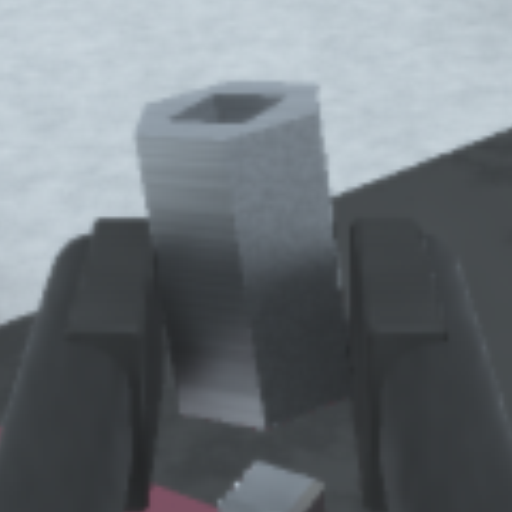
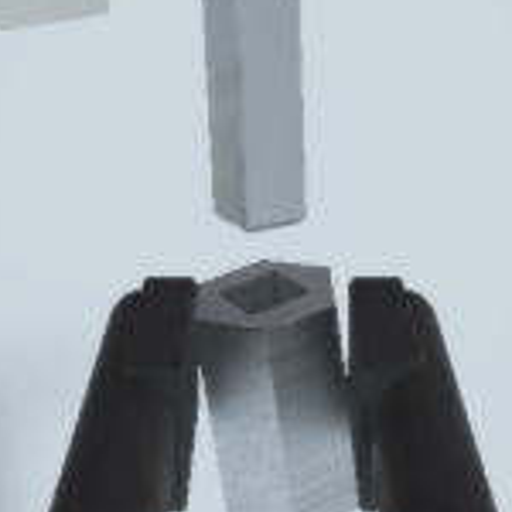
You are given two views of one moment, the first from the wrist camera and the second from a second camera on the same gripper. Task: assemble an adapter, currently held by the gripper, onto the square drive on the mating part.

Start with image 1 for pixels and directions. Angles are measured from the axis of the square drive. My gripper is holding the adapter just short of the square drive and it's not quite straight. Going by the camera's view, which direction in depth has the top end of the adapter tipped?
Away from the camera
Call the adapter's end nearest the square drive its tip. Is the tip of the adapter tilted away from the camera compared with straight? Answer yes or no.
no
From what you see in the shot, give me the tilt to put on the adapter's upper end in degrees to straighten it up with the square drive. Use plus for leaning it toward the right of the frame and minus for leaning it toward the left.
5°
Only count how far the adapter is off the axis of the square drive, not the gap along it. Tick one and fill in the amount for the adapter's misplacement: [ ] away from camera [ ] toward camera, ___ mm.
Away from camera, 4.2 mm
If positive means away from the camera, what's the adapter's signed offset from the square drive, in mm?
+4.2 mm
